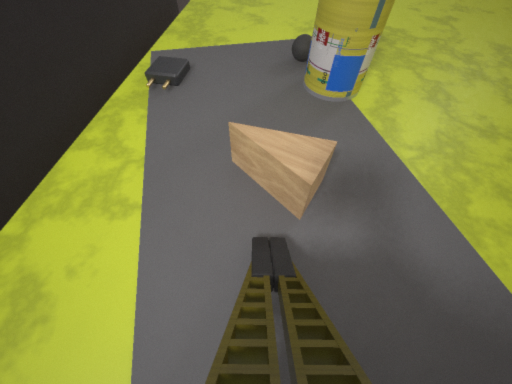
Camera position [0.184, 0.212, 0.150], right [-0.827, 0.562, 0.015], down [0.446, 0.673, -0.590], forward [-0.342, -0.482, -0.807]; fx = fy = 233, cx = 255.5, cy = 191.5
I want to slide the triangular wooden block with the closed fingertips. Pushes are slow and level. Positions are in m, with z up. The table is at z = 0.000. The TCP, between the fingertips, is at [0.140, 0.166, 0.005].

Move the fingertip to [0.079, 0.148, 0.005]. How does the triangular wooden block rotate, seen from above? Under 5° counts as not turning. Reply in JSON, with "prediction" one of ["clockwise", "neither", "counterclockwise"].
{"prediction": "counterclockwise"}

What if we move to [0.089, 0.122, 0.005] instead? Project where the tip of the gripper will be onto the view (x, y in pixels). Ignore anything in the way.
[287, 170]

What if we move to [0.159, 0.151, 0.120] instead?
[204, 64]

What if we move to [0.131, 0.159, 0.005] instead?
[272, 230]
